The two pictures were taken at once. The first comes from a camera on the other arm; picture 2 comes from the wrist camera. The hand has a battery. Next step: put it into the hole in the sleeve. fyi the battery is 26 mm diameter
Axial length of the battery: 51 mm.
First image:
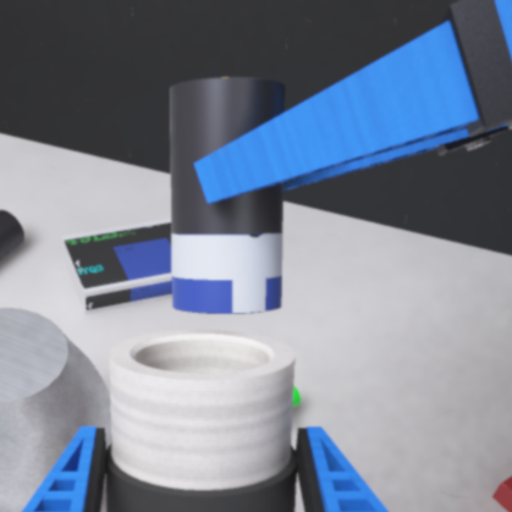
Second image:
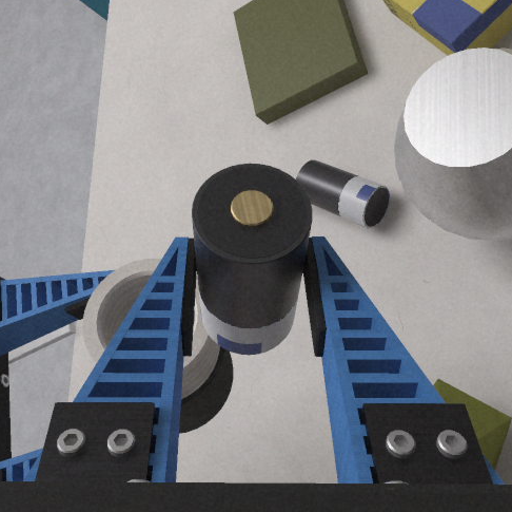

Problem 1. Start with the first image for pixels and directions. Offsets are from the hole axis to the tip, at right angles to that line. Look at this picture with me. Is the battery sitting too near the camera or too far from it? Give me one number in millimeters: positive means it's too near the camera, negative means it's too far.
-28.5 mm
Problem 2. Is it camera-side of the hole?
No.
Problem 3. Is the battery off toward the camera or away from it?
away
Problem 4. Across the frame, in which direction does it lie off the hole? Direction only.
right
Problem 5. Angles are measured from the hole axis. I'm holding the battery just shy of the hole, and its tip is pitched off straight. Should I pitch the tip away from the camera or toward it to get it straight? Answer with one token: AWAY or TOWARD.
AWAY
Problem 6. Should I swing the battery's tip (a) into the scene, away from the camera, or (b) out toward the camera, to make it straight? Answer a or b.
a
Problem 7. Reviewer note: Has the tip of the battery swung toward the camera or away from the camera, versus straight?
The tip has swung 5° toward the camera.
